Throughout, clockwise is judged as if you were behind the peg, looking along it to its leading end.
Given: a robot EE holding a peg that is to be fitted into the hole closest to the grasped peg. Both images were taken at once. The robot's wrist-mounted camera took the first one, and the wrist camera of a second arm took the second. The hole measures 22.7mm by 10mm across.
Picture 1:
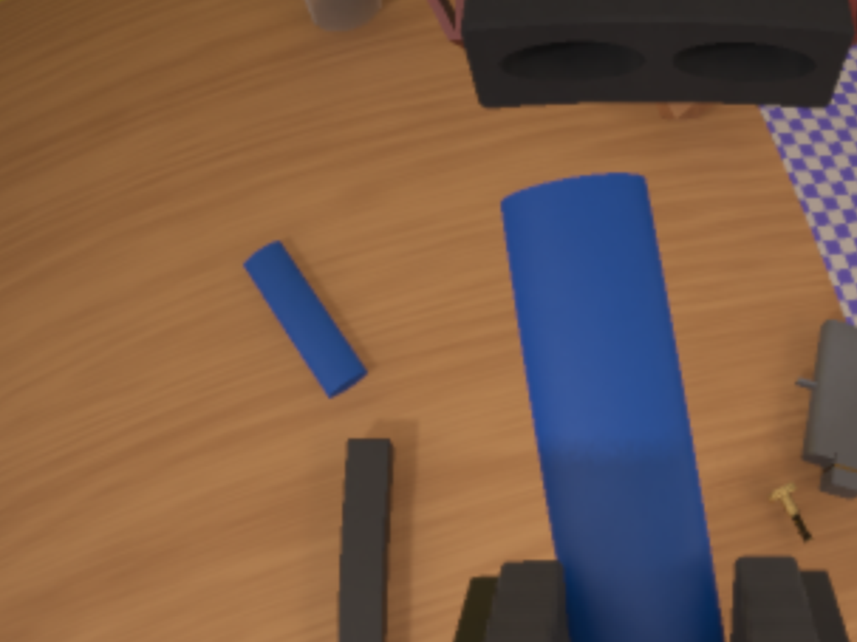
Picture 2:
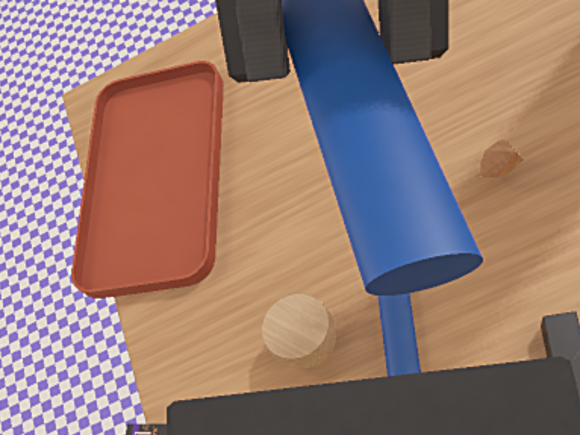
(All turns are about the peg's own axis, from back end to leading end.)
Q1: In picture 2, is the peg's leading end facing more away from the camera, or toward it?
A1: toward
